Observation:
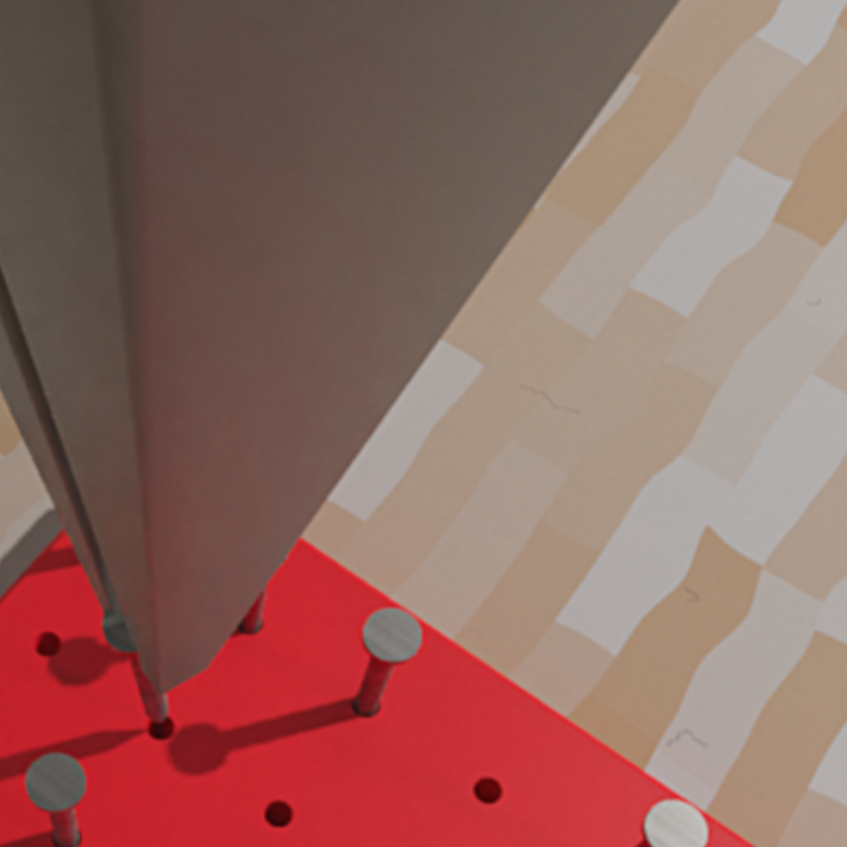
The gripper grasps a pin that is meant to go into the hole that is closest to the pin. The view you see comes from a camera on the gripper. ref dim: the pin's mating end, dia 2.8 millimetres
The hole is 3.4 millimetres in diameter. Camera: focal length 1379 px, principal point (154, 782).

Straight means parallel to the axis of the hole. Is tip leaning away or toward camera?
away
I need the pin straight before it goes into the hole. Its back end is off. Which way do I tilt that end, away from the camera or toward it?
Away from the camera.
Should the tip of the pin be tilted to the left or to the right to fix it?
The tip should be tilted to the left.
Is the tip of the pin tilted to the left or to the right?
The tip is tilted to the right.
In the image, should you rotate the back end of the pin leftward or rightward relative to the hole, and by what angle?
Rightward, 5.3°
